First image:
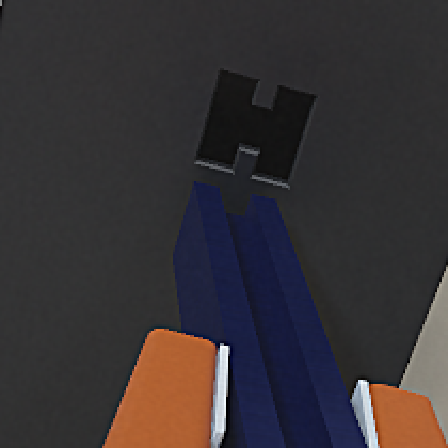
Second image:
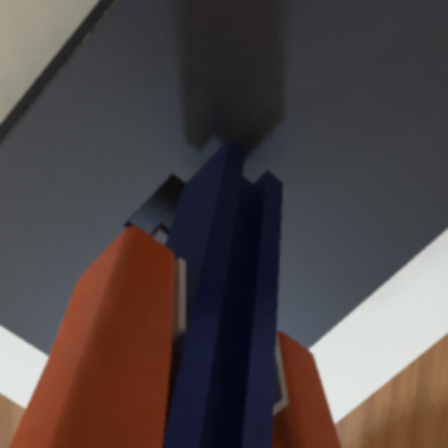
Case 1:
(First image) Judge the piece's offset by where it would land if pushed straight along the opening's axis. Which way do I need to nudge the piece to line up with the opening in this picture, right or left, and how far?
Right, 4.7 mm
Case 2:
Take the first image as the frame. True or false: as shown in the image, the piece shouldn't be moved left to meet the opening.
True
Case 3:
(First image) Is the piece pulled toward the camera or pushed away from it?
pushed
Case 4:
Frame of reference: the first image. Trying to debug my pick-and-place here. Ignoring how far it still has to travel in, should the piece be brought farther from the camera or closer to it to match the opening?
Closer
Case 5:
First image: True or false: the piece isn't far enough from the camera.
False
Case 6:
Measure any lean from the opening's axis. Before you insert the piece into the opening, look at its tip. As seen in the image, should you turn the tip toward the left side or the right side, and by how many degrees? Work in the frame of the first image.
The right side, 8 degrees
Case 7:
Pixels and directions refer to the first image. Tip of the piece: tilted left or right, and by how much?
Left by 8°
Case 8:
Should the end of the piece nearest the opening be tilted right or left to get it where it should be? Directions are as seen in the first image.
right
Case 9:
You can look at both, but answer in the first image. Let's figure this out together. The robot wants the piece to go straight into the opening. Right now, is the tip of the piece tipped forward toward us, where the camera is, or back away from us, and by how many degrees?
Forward toward us, 2 degrees.
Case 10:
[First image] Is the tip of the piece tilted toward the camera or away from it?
toward
